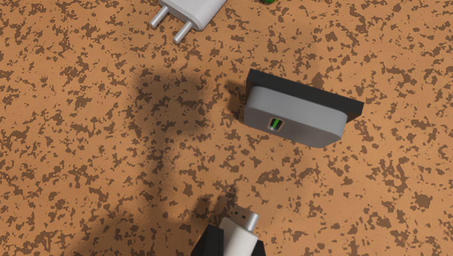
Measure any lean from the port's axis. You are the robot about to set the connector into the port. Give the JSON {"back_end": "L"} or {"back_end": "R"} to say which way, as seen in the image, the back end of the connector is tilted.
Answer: {"back_end": "L"}

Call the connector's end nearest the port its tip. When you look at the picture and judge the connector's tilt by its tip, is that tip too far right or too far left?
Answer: The tip is too far right.

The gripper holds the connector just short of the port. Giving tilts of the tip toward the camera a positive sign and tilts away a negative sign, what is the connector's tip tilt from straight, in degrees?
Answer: -6°

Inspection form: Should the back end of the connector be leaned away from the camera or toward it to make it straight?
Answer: The back end should be leaned 6° away from the camera.
